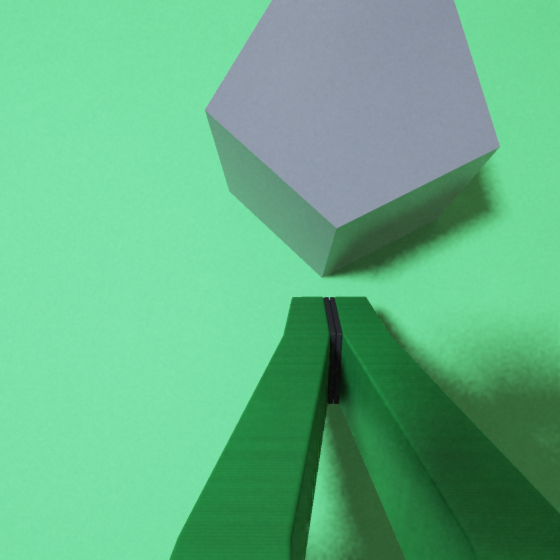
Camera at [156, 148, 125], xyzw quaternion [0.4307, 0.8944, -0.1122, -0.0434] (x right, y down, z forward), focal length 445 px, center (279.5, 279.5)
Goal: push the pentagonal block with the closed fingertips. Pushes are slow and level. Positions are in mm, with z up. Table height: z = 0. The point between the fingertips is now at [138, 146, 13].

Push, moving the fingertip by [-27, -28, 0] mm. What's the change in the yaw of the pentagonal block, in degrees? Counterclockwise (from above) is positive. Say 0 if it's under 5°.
-17

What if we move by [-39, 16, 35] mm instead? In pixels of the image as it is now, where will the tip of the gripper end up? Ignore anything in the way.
[544, 193]

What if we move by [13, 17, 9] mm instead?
[356, 416]
